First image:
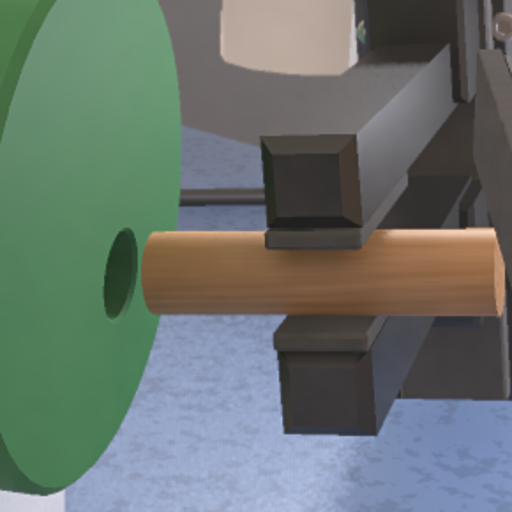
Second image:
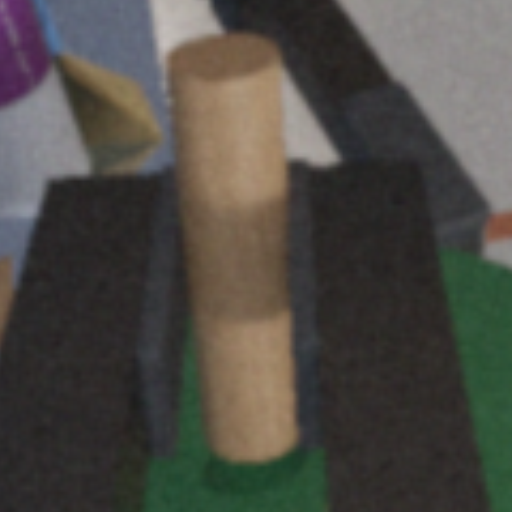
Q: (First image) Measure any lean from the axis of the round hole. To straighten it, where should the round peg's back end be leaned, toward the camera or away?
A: It should be leaned away from the camera.
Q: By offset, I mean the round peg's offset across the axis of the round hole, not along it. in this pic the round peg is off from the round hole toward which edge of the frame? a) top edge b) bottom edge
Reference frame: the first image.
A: a
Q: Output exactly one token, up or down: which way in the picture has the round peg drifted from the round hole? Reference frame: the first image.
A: up
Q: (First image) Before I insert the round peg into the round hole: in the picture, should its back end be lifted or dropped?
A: Dropped
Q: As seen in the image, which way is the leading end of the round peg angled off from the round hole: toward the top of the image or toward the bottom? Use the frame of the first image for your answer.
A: bottom
